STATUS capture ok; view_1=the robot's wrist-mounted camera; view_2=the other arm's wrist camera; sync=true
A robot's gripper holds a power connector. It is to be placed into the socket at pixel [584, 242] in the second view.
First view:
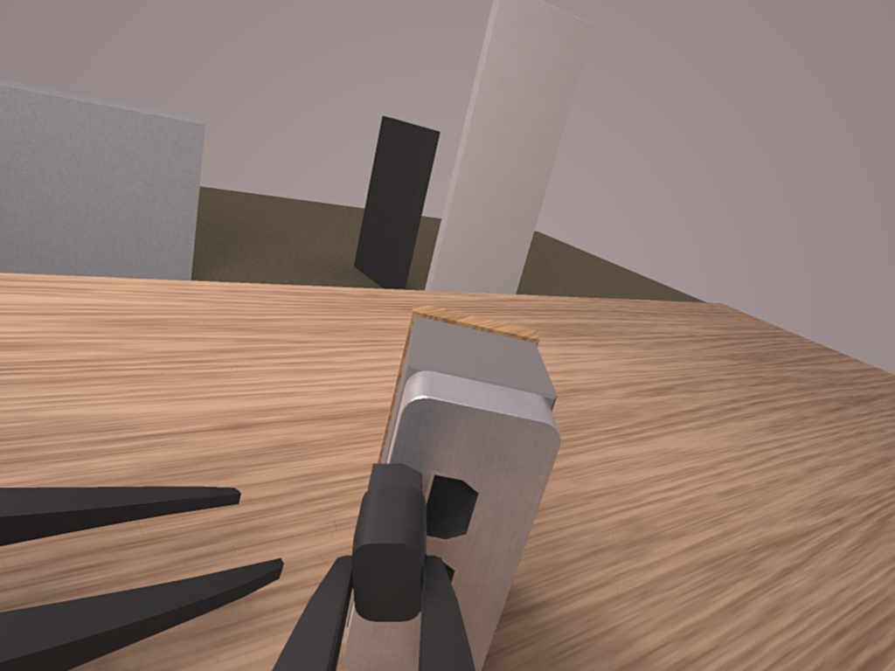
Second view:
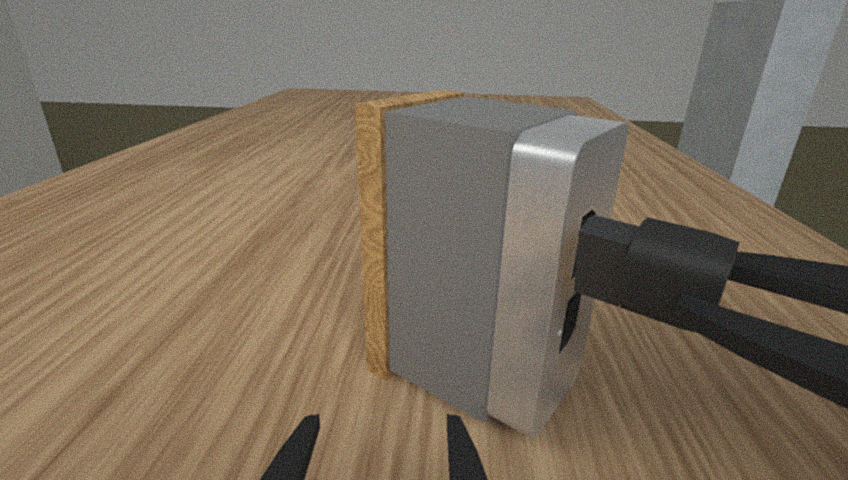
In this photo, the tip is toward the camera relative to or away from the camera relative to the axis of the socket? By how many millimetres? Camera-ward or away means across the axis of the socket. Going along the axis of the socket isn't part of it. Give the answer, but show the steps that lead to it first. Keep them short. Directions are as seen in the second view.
The second view: tip at (585, 249), socket at (584, 242)
The first view: tip at (398, 495), socket at (449, 509)
Let g be the gap along the axis, d the offset away from the second view's camera, and s the offset downward in the second view
s ≈ 2.0 mm
In the second view it looks 0.8 mm out along the axis: 0.96 g + 0.26 d = 0.8
In the first view it looks -14.9 mm across the axis (right is positive): 0.77 d - 0.63 s = -14.9
Solving: g = 5.6 mm, d = -17.7 mm
Final answer: Toward, 17.7 mm
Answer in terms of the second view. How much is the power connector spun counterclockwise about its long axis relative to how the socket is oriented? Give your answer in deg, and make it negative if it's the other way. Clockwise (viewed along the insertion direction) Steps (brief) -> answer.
Across its tip, its midline runs from (583, 277) to (588, 218)
Matched to the socket, that would run from (579, 281) to (592, 214)
So it's rolled about 14° counterclockwise
Final answer: 14
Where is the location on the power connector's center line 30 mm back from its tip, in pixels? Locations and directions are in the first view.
(389, 567)
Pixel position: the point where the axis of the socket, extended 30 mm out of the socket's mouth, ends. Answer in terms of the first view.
(450, 580)
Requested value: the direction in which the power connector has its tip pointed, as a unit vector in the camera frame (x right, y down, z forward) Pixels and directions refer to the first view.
[0.00, -0.34, 0.94]
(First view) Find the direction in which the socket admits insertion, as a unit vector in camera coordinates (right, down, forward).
[-0.01, -0.34, 0.94]
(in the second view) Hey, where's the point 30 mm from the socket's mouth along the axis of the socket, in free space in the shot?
(684, 270)
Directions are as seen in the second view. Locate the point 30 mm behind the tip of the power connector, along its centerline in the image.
(699, 282)
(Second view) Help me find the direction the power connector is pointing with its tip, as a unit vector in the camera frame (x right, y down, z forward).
[-0.79, -0.28, 0.55]
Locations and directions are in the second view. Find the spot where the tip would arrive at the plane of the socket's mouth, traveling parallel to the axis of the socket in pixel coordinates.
(567, 243)
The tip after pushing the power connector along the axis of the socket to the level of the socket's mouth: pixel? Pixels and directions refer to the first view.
(399, 483)
